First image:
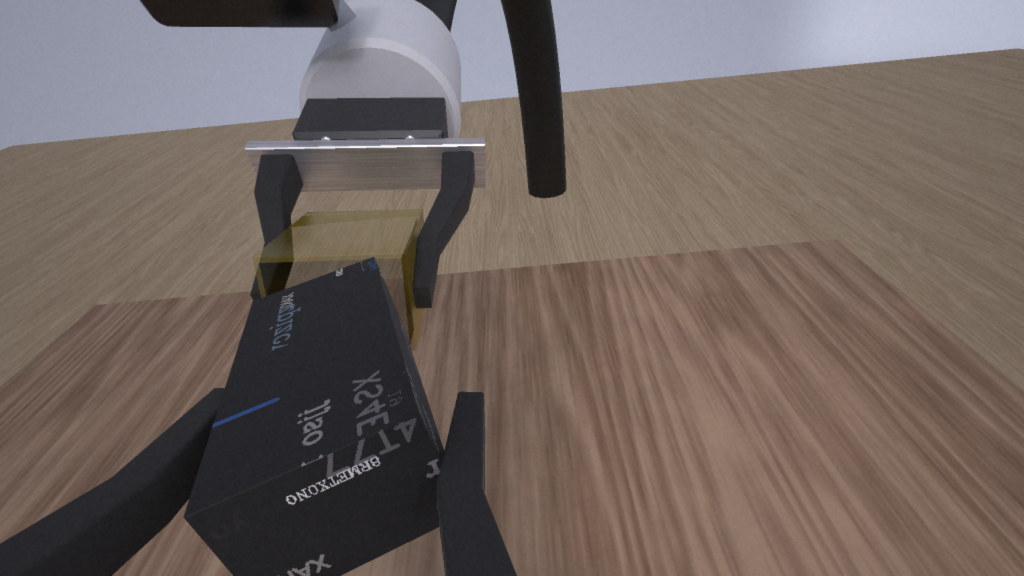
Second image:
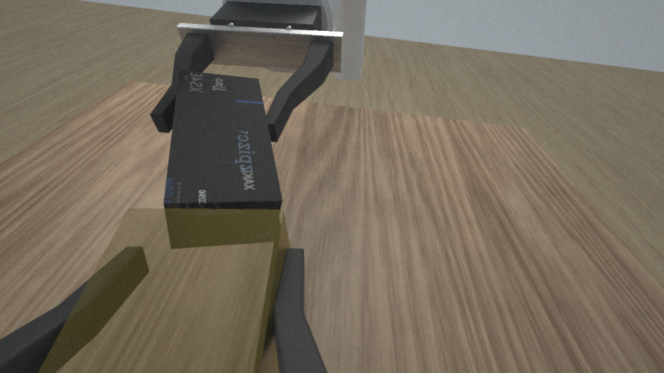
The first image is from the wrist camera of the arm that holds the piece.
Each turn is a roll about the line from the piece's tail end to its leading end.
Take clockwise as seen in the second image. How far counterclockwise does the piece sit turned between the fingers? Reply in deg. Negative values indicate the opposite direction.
-15
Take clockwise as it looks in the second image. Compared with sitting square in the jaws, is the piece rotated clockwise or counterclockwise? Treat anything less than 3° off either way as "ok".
clockwise
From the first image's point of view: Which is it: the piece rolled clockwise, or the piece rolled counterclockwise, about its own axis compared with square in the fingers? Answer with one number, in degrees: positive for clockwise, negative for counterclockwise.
-15
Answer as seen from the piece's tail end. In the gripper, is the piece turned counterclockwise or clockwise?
counterclockwise
